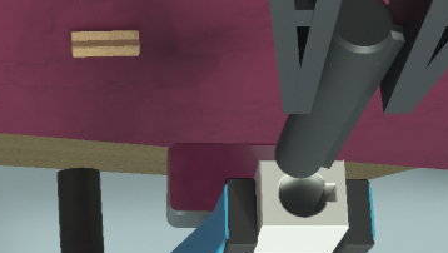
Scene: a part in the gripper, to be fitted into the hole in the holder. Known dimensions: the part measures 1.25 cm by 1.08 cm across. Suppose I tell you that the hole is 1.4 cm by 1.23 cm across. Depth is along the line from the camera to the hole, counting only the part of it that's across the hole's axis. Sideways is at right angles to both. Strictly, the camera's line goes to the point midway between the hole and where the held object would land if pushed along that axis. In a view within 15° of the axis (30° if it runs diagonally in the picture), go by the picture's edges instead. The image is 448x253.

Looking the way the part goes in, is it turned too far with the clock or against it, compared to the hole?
With it
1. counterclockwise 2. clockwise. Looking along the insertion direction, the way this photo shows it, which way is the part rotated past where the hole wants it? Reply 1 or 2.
2
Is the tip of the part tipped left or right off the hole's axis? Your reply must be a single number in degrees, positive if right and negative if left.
-2
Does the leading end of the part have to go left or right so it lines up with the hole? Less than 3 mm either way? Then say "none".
Right
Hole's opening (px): (303, 192)
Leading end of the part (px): (298, 156)
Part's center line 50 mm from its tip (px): (354, 36)
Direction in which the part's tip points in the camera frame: [-0.04, 0.30, 0.95]
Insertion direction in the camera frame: [0.00, 0.31, 0.95]
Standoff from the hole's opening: 23.1 mm
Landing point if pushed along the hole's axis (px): (285, 192)
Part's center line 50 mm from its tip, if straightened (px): (342, 35)
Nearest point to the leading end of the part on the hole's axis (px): (318, 156)
